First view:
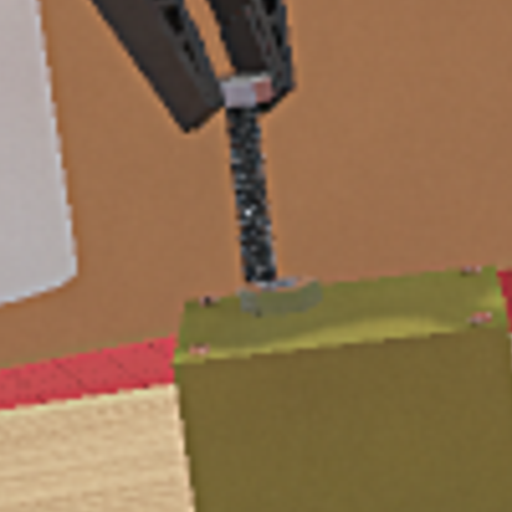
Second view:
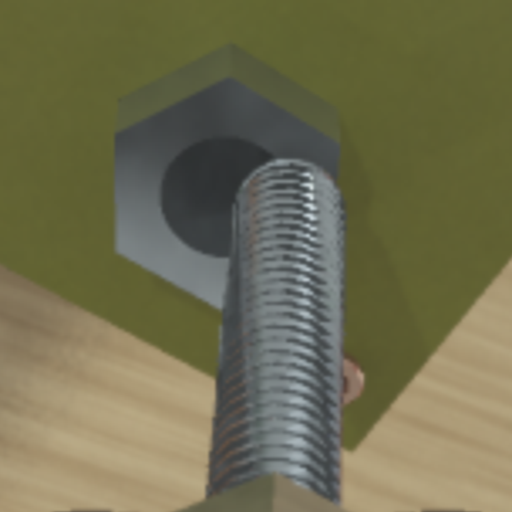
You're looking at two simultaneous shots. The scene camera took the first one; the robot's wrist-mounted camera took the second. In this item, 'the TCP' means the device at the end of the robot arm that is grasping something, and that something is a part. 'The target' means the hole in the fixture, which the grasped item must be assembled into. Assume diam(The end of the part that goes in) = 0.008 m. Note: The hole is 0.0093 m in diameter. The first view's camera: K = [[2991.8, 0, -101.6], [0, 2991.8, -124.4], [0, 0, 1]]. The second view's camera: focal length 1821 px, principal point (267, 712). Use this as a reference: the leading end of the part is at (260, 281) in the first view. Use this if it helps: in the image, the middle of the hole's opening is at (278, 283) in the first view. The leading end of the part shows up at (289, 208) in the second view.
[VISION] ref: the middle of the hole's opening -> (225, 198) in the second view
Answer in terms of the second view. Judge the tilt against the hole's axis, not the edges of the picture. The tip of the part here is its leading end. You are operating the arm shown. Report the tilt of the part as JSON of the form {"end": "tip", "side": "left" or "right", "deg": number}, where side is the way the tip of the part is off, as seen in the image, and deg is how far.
{"end": "tip", "side": "right", "deg": 2.1}
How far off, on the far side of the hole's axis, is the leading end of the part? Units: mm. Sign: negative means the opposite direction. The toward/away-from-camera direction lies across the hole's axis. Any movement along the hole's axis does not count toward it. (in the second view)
-0.1
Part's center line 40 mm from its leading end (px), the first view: (240, 101)
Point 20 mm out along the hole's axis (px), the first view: (265, 194)
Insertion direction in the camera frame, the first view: [0.15, 0.99, 0.07]
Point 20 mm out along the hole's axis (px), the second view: (220, 358)
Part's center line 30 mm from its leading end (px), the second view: (275, 466)
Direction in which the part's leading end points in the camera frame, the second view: [0.04, -0.69, 0.72]
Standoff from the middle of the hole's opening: 1.4 mm
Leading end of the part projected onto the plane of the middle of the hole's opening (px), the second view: (289, 198)
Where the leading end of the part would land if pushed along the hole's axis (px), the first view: (261, 287)
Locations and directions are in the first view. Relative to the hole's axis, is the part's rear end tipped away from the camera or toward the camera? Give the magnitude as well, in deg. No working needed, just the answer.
Away, 0.9°
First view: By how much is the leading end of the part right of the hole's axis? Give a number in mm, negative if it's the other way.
-3.9
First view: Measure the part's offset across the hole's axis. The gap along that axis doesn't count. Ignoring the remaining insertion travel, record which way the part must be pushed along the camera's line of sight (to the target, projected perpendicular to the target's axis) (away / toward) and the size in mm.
Away, 2.2 mm
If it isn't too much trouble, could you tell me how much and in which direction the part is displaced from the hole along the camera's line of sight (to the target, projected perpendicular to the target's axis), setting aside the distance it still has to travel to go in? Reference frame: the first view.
2.2 mm toward the camera
